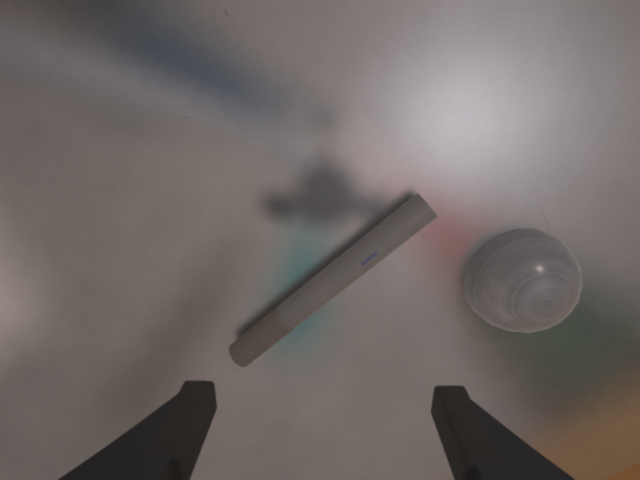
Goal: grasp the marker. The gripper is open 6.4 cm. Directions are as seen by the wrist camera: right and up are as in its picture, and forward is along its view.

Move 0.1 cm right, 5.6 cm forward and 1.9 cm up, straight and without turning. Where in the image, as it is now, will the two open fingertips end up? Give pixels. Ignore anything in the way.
(255, 298) and (394, 300)

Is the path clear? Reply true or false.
true

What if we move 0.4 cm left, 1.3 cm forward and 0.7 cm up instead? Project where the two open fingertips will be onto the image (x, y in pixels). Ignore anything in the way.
(216, 355) and (407, 358)

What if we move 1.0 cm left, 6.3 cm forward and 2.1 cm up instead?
(235, 292) and (369, 294)

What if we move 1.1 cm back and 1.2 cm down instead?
(203, 460) and (445, 466)

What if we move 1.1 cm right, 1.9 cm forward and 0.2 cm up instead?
(262, 365) and (445, 368)

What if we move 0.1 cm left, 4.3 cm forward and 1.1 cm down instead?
(243, 375) and (396, 378)

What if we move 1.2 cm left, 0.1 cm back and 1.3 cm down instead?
(174, 440) and (391, 445)

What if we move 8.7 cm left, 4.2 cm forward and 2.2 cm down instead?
(38, 403) and (189, 406)

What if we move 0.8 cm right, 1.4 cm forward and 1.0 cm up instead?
(253, 345) and (443, 349)
